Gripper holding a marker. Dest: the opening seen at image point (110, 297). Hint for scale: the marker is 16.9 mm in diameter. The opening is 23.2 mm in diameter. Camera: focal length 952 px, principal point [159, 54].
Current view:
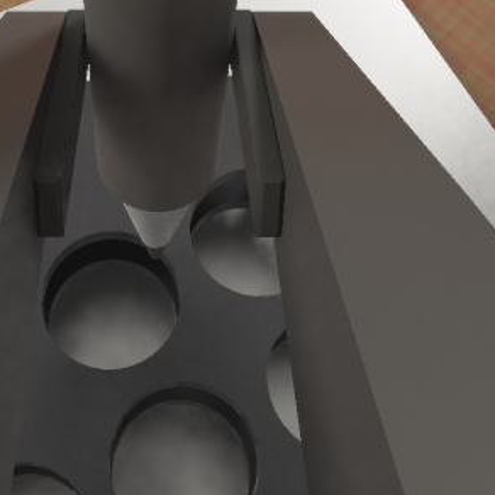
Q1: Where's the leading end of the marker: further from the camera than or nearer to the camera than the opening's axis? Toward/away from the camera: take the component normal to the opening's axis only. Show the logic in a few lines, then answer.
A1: Bottom at [155, 254], opening at [110, 297]
Gap along the axis ≈ 1.7 mm
Pushed straight in, it lands at [155, 257]
Its miss has a component of 39.1 px further from the camera
Scale that way ≈ 5.85 px/mm
Offset = 39.1 / 5.85 = 6.7 mm
Final answer: Further

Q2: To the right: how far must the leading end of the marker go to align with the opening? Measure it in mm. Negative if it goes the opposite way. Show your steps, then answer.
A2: Bottom at [155, 254], opening at [110, 297]
Gap along the axis ≈ 1.7 mm
Pushed straight in, it lands at [155, 257]
Its miss has a component of 44.9 px to the right
Scale that way ≈ 5.96 px/mm
Offset = 44.9 / 5.96 = 7.5 mm
Final answer: -7.5

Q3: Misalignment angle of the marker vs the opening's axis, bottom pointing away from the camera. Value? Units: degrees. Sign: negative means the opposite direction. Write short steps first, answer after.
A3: If it were straight, the marker would be seen about 18° from end-on
It's seen about 24° from end-on
Its tail end leans 24 - 18 = 6° further from the camera, so its bottom points nearer to the camera
Final answer: -6
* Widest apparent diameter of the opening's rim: 140 px
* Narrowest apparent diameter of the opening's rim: 136 px
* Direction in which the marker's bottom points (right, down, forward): [-0.01, 0.58, 0.81]
